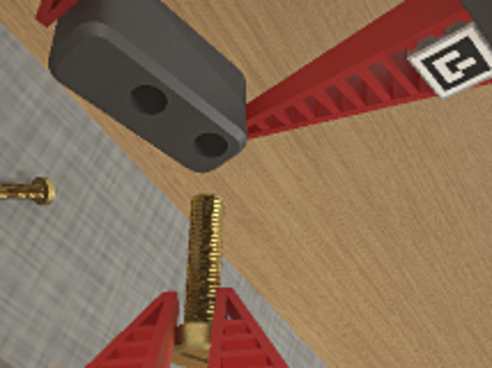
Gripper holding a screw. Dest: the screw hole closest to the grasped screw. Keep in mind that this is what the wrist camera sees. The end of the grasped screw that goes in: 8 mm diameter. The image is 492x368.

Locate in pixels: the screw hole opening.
(210,145)

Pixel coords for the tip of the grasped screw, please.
(207,201)

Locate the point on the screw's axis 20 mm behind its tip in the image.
(203,276)

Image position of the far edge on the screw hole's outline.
(210,157)

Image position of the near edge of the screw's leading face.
(207,192)

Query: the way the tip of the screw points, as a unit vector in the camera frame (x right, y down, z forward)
[-0.01, -0.92, 0.40]

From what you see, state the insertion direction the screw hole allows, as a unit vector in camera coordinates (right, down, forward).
[-0.06, -0.86, 0.51]

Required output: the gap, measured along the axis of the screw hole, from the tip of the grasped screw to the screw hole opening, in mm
22

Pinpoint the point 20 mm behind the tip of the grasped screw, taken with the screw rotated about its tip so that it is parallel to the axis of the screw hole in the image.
(206,270)

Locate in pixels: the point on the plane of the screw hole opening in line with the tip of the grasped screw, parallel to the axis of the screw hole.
(209,135)

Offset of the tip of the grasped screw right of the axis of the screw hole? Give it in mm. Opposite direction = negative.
0

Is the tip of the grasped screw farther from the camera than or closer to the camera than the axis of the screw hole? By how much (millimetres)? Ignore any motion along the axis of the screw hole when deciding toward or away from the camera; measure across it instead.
4 mm closer

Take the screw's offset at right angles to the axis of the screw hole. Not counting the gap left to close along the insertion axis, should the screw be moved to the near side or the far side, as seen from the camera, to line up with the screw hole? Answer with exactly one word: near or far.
far

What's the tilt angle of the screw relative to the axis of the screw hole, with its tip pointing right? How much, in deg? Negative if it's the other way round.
2

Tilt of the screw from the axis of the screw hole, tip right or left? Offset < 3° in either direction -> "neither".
neither

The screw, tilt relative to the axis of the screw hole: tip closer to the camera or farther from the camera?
Closer

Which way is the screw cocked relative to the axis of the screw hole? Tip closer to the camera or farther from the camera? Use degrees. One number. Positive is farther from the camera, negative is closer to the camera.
-8

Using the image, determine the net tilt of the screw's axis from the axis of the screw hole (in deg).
8
